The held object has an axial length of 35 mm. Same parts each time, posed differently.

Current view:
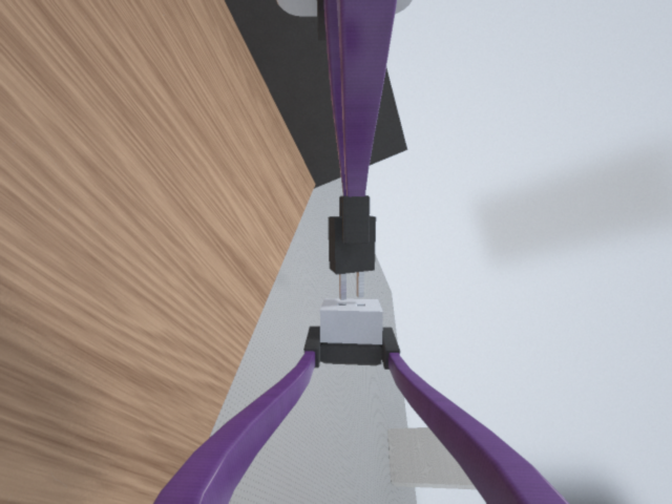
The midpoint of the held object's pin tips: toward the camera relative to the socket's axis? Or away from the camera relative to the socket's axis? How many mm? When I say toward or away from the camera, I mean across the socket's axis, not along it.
Away, 0.3 mm
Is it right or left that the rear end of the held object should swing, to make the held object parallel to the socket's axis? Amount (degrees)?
Right, 0.5 degrees
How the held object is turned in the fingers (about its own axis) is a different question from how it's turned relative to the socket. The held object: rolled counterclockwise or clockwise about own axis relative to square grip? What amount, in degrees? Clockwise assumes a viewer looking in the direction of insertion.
Counterclockwise, 14.9 degrees
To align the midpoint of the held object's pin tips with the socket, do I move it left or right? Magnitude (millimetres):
Left, 0.2 mm
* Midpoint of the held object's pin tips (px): (351, 297)
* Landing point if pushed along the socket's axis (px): (351, 304)
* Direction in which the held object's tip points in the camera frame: [0.02, 0.97, 0.26]
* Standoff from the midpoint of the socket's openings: 2.9 mm

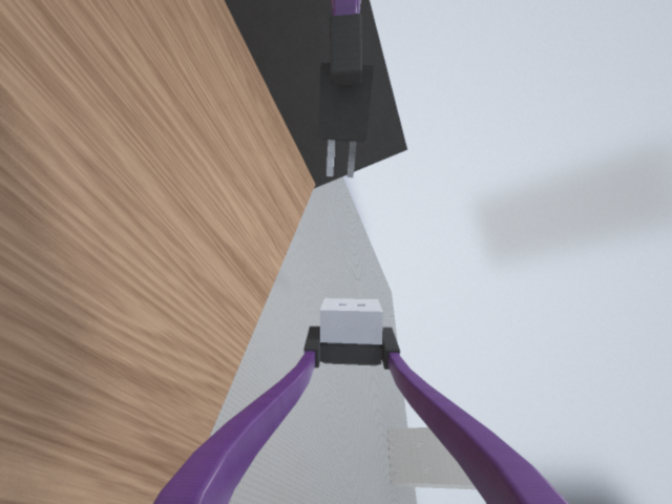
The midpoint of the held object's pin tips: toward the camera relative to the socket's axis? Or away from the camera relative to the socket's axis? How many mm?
Toward, 4.2 mm
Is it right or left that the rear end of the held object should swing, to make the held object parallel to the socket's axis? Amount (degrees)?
Left, 4.4 degrees
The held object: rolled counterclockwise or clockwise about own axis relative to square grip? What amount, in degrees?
Counterclockwise, 1.1 degrees
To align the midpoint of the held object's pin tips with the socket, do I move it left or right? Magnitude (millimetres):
Right, 4.9 mm
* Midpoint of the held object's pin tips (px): (339, 176)
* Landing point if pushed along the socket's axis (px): (339, 307)
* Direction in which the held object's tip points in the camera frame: [-0.06, 0.92, 0.39]
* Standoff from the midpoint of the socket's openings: 52.5 mm

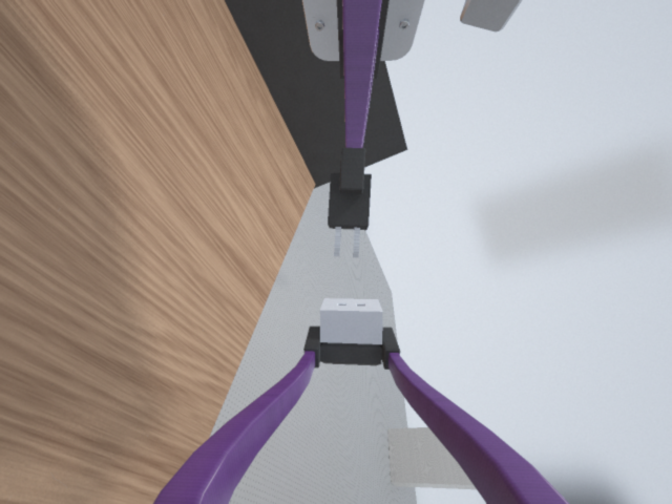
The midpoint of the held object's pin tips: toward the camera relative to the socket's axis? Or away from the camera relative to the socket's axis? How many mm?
Away, 0.9 mm
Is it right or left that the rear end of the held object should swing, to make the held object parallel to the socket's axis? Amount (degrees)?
Left, 2.9 degrees
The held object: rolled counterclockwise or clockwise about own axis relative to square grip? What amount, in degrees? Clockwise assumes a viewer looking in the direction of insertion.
0.0 degrees
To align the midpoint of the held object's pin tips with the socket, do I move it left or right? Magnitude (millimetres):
Right, 2.3 mm
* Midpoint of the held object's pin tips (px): (346, 257)
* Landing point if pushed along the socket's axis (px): (345, 303)
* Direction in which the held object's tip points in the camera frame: [-0.06, 1.00, -0.05]
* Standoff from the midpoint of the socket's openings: 20.5 mm

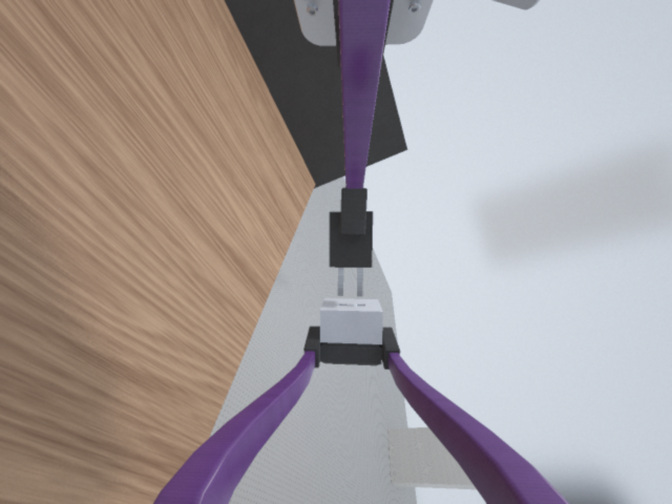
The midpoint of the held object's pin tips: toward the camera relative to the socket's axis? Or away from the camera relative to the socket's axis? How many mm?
Toward, 2.0 mm
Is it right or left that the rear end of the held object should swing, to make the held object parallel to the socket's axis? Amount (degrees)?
0.0 degrees
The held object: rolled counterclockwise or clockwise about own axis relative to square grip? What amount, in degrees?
0.0 degrees
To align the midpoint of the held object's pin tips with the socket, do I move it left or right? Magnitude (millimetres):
Right, 0.4 mm
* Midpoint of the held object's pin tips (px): (350, 295)
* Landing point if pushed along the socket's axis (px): (350, 305)
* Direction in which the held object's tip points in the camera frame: [0.00, 0.99, 0.12]
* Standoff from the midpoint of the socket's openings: 4.4 mm
